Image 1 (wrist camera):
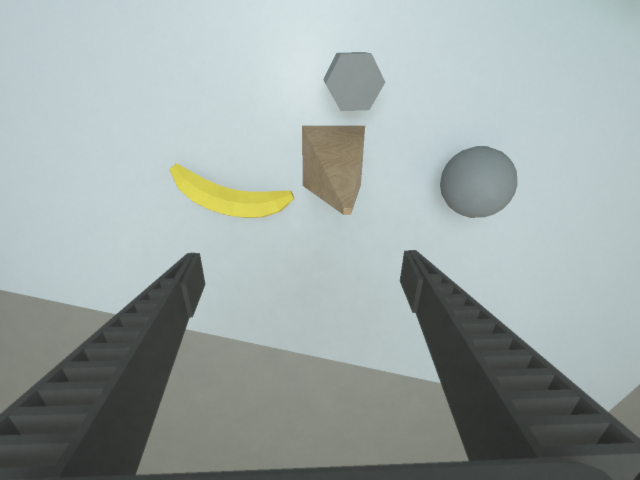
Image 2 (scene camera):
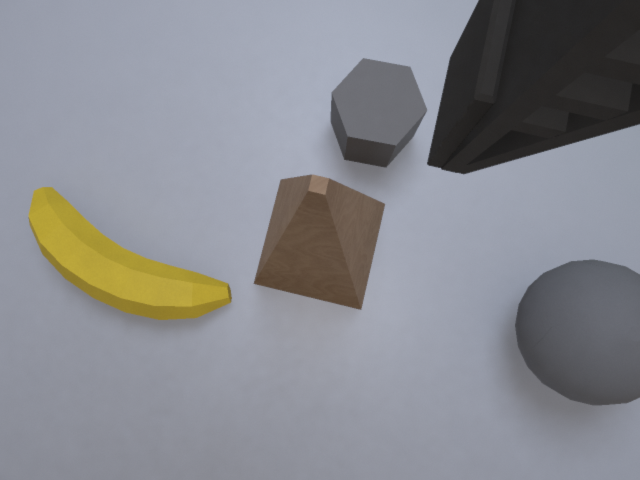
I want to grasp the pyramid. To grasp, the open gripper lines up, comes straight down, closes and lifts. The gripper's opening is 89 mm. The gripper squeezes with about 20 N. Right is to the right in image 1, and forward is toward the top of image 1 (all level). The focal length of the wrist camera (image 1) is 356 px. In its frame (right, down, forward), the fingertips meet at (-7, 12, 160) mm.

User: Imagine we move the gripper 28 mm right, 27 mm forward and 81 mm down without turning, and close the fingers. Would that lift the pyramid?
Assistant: No

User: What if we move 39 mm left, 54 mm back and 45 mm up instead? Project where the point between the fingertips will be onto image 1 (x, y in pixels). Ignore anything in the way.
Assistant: (213, 440)

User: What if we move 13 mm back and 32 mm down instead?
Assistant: (303, 254)
